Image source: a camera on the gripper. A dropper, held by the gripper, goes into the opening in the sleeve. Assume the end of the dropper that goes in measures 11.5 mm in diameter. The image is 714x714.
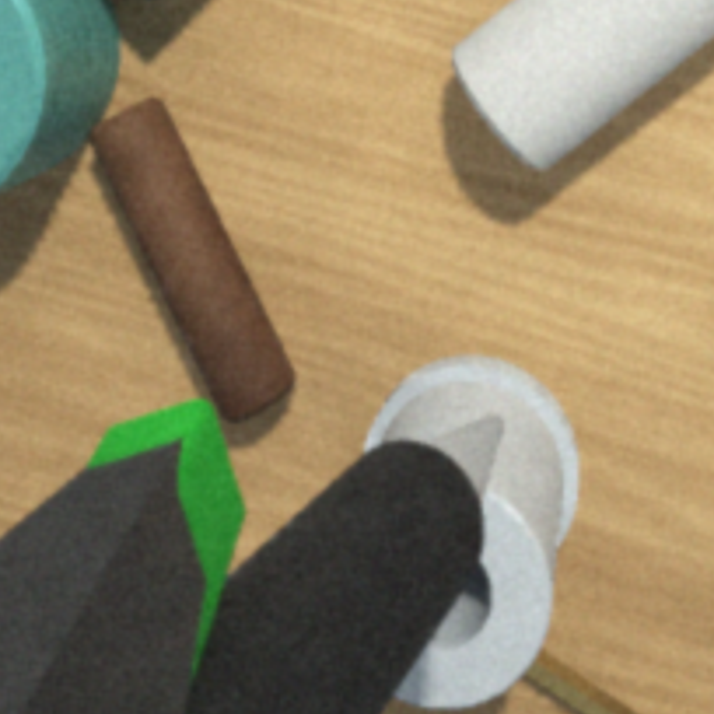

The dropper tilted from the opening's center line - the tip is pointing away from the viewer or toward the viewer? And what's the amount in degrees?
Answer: 3° away
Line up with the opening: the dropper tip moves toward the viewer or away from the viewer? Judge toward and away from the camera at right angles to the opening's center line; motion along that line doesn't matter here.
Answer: Away
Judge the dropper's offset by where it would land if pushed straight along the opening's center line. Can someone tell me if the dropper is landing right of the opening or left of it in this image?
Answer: It's landing right of it.
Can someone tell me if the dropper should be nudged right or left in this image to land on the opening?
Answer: It should be nudged left.
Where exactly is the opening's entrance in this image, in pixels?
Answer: (438, 593)
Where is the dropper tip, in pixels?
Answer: (494, 425)
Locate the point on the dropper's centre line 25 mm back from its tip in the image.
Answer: (431, 497)
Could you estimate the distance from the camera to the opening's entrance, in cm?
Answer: 18.9 cm
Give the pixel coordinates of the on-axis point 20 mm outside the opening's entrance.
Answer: (412, 691)
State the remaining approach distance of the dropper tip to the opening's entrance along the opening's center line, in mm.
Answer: 7.1 mm
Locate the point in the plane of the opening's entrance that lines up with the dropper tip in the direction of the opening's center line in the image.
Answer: (500, 402)
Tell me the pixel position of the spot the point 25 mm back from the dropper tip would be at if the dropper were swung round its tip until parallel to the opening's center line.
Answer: (469, 526)
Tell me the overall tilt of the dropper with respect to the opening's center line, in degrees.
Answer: 10
